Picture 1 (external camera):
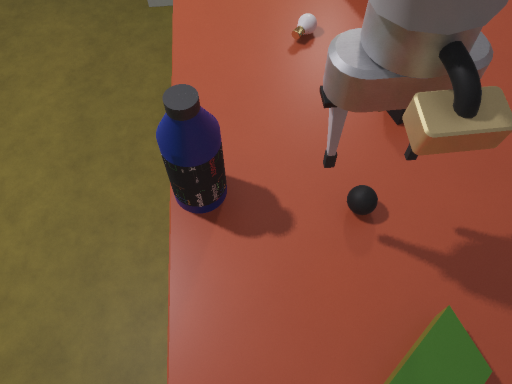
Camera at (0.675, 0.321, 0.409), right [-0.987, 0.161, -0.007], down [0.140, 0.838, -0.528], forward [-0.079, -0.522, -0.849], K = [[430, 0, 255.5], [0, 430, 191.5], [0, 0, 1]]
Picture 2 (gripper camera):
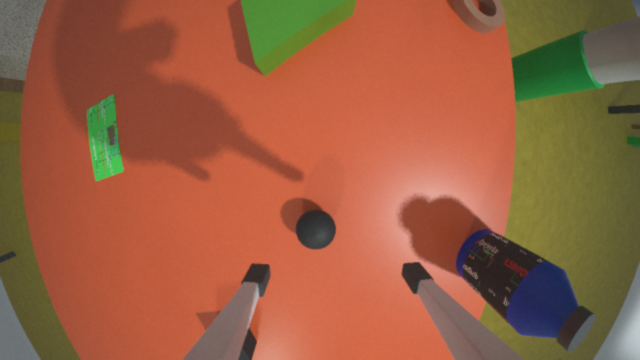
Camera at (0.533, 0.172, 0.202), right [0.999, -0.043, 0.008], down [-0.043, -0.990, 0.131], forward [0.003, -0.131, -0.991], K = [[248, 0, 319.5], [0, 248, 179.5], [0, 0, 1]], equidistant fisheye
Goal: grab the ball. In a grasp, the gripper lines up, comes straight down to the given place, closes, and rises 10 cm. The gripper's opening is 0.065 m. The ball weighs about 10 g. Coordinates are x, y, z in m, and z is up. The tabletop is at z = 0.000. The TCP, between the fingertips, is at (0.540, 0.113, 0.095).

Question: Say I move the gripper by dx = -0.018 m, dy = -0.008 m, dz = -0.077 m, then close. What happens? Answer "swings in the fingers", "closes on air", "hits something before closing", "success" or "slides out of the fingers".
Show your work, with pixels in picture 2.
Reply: Open fingertips: (267, 233) and (349, 234)
Their height above the table: 0.018 m
Way in: clear.
The fingers overlap it by 0.014 m from their tips.
Width at the pads: 0.030 m
Once gripped, the pads press on it about 10° from head-on.
Weight: about 10 g
Center of mass: (315, 229), 0.004 m horizontally from the middle of where it's gripped
The pads can hold that.
Answer: success

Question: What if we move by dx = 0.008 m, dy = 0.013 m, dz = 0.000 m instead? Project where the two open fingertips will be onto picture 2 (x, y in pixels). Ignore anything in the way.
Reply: (284, 245) and (418, 243)

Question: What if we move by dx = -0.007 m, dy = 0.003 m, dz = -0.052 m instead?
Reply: (273, 231) and (367, 231)

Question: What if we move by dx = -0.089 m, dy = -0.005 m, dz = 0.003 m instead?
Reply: (130, 269) and (224, 286)

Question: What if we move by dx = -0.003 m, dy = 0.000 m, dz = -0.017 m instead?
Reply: (270, 256) and (387, 256)

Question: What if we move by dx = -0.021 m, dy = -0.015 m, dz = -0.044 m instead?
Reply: (254, 258) and (349, 260)

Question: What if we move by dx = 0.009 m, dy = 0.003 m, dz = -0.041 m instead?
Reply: (295, 235) and (395, 234)

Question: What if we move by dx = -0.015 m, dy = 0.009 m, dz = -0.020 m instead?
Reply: (249, 238) and (366, 240)

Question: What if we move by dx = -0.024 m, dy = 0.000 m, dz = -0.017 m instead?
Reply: (233, 255) and (349, 259)
